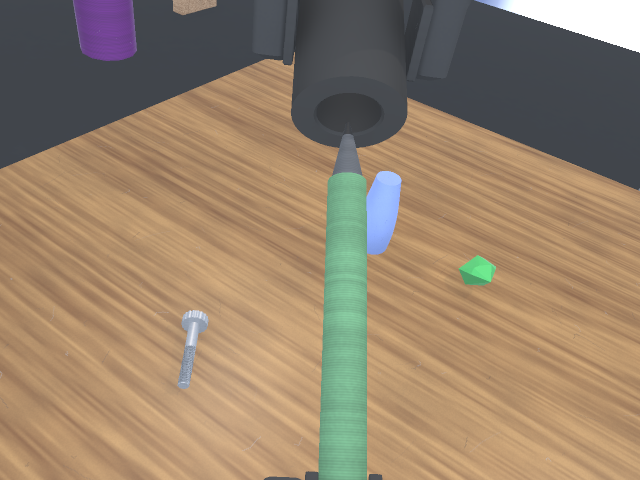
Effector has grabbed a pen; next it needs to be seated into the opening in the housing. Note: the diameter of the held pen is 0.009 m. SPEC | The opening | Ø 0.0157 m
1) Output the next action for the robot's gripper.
It's lined up and straight, so guide it straight in.
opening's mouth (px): [348, 115]
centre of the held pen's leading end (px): [348, 122]
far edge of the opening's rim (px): [348, 135]
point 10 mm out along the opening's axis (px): [348, 151]
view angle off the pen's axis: 54 deg
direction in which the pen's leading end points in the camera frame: [0.04, -0.92, 0.39]
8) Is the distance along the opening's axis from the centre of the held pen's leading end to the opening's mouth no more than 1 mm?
yes
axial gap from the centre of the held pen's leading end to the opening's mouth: 0.6 mm
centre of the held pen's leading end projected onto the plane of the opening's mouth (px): [348, 121]
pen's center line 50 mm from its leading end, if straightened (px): [344, 324]
